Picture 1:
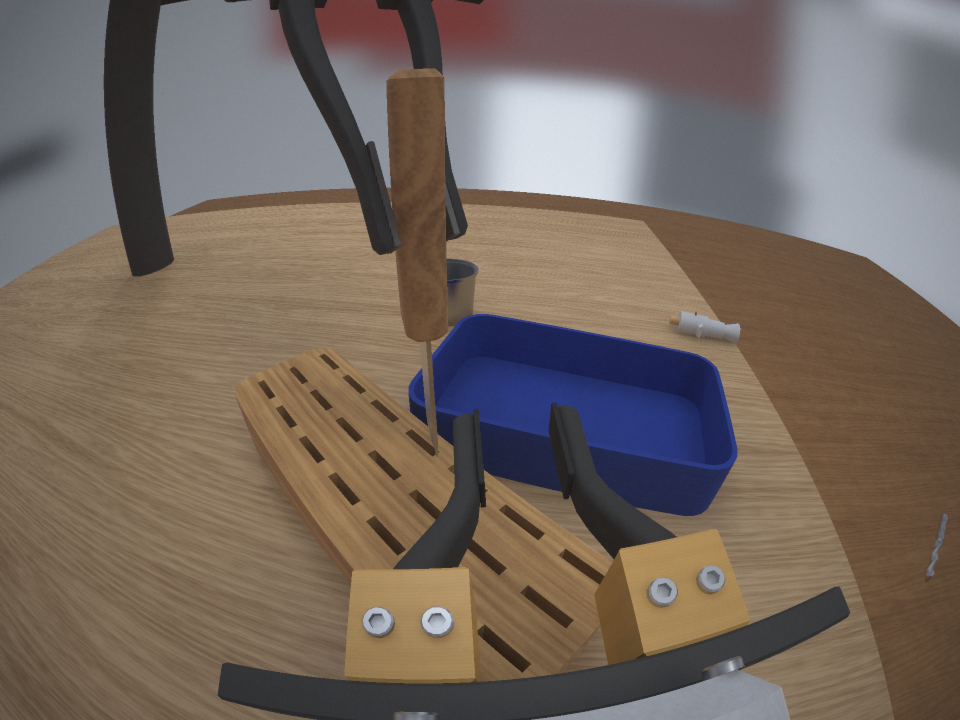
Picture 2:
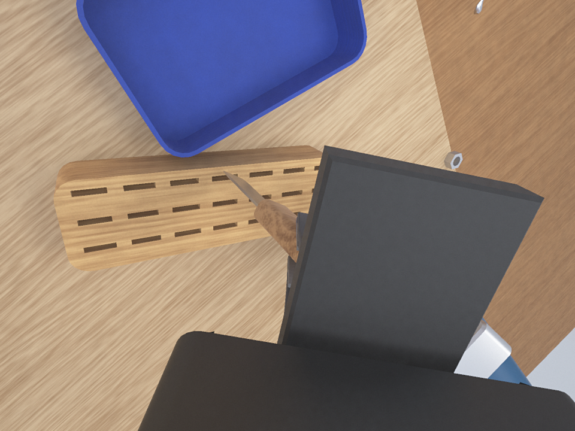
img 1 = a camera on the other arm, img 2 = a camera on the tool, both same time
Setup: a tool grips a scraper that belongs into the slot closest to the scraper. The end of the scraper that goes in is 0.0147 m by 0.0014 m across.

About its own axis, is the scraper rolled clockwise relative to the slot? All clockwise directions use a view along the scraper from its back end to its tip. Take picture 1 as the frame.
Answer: Yes
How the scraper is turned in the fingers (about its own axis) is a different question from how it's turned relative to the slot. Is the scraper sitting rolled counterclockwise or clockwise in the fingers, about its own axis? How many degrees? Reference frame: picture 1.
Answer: Clockwise, 21°
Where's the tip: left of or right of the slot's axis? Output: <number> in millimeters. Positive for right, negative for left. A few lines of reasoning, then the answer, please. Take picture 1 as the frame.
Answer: Tip at [433, 442], slot at [421, 442]
Gap along the axis ≈ 2.2 mm
Pushed straight in, it lands at [433, 446]
Its miss has a component of 11.4 px right
Scale that way ≈ 2.69 px/mm
Offset = 11.4 / 2.69 = 4.2 mm
Final answer: 4.2
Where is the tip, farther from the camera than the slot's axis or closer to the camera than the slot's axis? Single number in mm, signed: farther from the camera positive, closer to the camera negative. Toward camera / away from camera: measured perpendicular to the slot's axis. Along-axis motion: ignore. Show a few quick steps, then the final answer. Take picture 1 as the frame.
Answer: Picture 1: tip at [433, 442], slot at [421, 442]
Picture 2: tip at [233, 175], slot at [225, 177]
Let g be the gap along the axis, d the offset away from picture 1's camera, and s the offset to the right in picture 1
s ≈ 4.2 mm
In picture 1 it looks -0.2 mm out along the axis: 0.72 g + 0.7 d - 0.01 s = -0.2
In picture 2 it looks 2.2 mm out along the axis: 0.46 g - 0.86 d - 0.21 s = 2.2
Solving: g = 2.1 mm, d = -2.4 mm
Final answer: -2.4
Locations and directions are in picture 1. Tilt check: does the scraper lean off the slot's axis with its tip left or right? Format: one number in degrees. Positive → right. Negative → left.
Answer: 1
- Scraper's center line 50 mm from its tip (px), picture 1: [424, 325]
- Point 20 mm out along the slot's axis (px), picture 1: [418, 400]
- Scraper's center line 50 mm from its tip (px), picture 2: [270, 211]
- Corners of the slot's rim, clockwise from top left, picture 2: [211, 176], [237, 173], [237, 178], [212, 181]
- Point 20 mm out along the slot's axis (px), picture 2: [236, 189]
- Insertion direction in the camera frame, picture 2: [-0.47, -0.42, 0.78]
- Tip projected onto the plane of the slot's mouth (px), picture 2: [231, 174]
